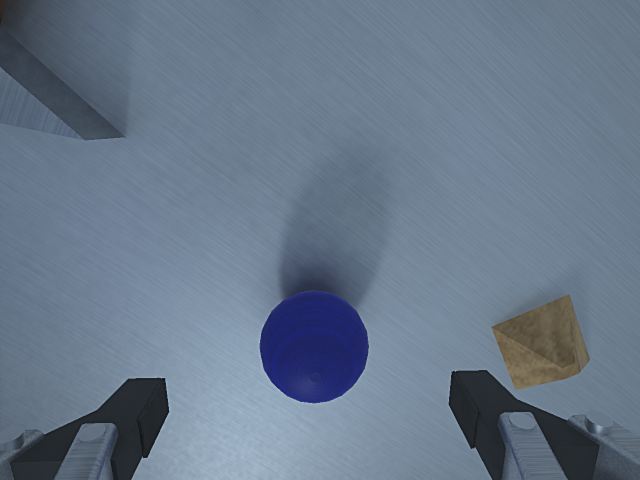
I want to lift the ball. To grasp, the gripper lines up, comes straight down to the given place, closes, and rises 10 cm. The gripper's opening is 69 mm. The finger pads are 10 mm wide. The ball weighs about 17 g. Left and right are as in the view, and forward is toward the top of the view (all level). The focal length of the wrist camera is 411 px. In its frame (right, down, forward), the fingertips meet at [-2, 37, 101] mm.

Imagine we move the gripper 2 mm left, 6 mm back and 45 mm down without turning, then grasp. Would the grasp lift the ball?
Yes.

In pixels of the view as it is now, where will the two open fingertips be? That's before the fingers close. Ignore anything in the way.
[204, 327] and [399, 323]

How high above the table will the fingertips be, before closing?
15 mm

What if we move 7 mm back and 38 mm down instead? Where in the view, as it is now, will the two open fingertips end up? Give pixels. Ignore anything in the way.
[206, 339] and [410, 335]

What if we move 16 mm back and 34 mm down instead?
[205, 372] and [412, 368]

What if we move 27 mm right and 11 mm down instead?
[283, 366] and [535, 360]

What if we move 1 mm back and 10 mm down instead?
[180, 375] and [437, 369]

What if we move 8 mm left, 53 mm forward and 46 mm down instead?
[172, 156] and [391, 154]

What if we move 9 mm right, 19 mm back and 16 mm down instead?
[223, 416] and [457, 410]

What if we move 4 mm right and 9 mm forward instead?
[181, 362] and [469, 356]
